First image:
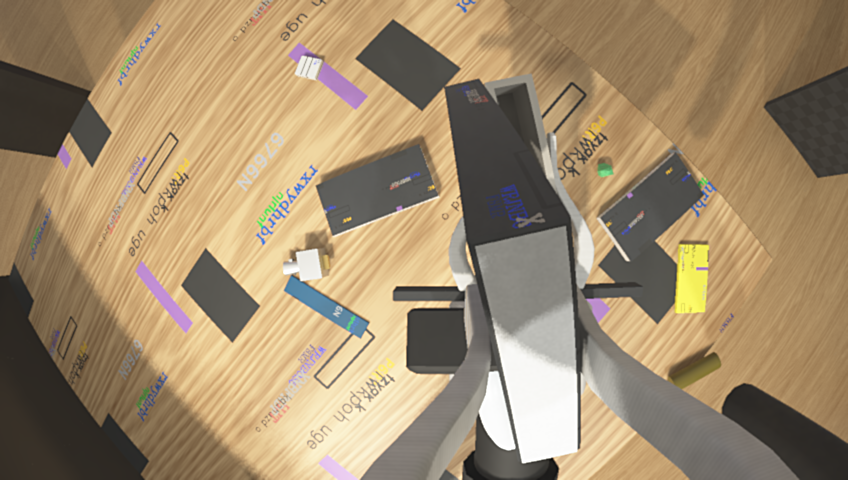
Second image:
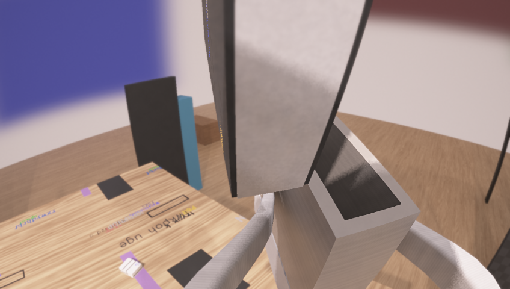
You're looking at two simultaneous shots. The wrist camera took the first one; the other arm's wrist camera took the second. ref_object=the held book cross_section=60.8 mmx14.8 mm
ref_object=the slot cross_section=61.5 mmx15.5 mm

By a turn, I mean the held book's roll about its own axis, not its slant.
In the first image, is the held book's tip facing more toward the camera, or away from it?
away
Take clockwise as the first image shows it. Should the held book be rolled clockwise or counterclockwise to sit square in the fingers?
clockwise
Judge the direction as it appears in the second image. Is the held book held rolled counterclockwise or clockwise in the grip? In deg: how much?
counterclockwise, 14.8°
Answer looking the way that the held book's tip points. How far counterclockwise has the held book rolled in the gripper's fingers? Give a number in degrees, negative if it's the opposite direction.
+14.8
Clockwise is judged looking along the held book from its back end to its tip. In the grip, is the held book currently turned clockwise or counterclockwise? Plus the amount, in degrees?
counterclockwise, 14.8°
